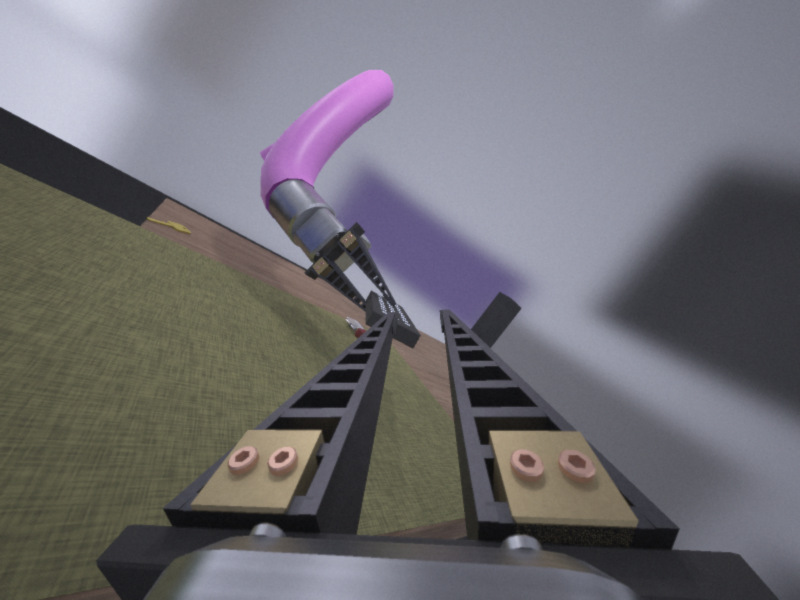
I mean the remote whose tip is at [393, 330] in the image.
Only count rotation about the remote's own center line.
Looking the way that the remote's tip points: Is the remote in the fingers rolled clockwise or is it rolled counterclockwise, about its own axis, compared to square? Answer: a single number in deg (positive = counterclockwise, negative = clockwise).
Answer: -18
